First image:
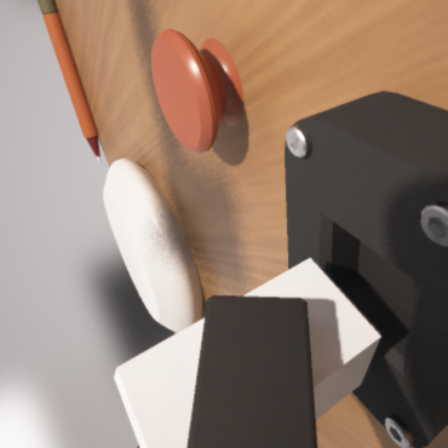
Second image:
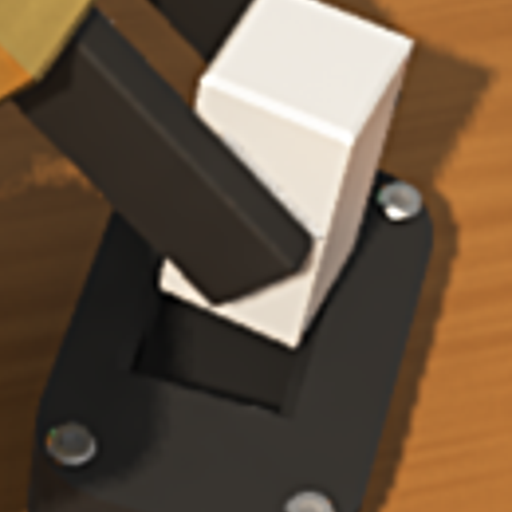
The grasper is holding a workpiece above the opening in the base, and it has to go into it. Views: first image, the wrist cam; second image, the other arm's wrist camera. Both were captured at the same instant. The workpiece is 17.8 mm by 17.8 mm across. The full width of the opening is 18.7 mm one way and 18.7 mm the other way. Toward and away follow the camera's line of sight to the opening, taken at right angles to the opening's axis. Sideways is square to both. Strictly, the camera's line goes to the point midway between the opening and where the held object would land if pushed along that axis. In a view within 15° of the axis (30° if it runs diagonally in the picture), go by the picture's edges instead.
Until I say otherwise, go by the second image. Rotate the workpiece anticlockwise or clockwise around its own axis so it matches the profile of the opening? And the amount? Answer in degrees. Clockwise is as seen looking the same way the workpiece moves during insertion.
anticlockwise, 10°
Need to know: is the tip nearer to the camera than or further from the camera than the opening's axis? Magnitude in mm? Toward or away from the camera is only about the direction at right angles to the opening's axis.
further, 7 mm
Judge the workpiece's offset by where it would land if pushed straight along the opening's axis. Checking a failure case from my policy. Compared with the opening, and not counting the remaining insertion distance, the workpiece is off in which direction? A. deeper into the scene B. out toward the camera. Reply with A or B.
A
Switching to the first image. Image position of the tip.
(338, 319)
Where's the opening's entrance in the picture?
(360, 291)
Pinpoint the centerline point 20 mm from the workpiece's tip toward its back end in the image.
(246, 381)
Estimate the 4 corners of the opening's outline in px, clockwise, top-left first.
(326, 223), (411, 286), (397, 362), (324, 294)
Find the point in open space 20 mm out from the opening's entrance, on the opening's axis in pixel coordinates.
(268, 353)
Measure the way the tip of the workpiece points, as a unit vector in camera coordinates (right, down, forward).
[0.83, -0.33, 0.45]
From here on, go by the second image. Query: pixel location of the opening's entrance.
(225, 325)
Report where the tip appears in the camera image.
(256, 271)
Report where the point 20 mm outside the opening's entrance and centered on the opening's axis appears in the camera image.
(246, 220)
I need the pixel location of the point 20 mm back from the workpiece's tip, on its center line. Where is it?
(283, 162)
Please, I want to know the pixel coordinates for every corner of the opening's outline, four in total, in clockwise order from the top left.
(171, 248), (317, 288), (281, 405), (130, 362)
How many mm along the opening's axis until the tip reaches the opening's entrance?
3 mm
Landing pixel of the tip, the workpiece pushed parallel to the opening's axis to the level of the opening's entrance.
(252, 287)
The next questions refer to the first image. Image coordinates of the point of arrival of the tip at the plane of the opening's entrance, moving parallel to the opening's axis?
(351, 310)
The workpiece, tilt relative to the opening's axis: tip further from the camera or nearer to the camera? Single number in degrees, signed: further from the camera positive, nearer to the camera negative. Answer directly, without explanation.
-1
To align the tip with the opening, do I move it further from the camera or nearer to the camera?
nearer
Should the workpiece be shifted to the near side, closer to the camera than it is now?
Yes
